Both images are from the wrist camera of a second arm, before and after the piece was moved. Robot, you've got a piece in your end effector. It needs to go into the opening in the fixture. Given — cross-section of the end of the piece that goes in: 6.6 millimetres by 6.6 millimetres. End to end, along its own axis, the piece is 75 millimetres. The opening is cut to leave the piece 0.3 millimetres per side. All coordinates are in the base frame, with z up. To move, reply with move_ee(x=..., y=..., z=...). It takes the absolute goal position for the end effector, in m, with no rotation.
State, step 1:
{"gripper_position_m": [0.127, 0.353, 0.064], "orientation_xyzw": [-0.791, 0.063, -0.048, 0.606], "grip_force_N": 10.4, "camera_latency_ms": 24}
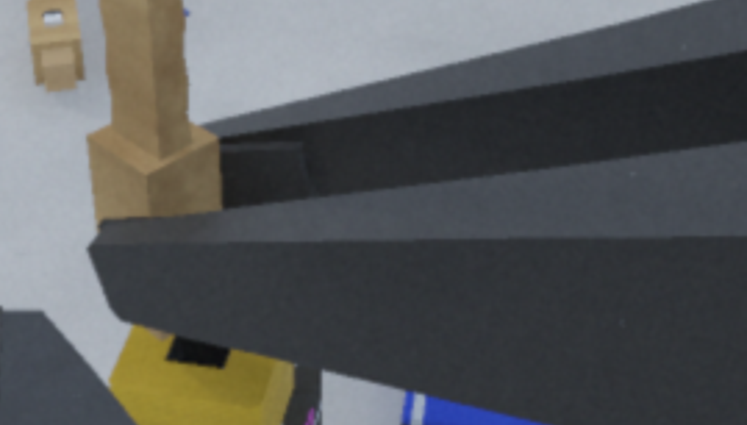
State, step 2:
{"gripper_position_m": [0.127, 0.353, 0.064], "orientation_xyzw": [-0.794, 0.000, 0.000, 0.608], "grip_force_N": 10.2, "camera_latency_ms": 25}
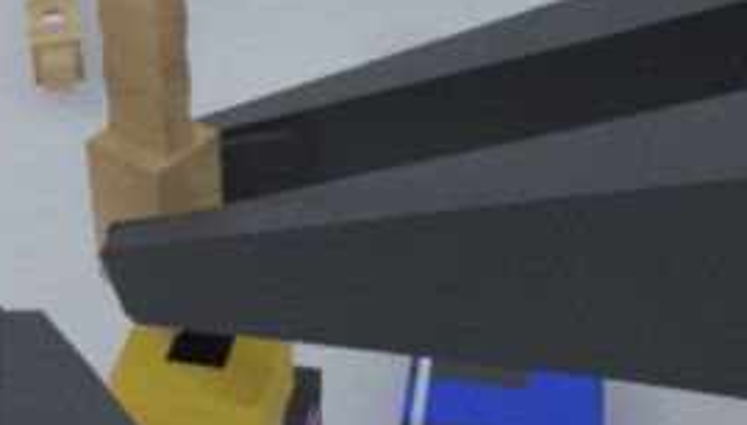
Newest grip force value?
10.2 N
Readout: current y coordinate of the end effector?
0.353 m
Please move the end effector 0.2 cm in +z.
move_ee(x=0.127, y=0.353, z=0.066)
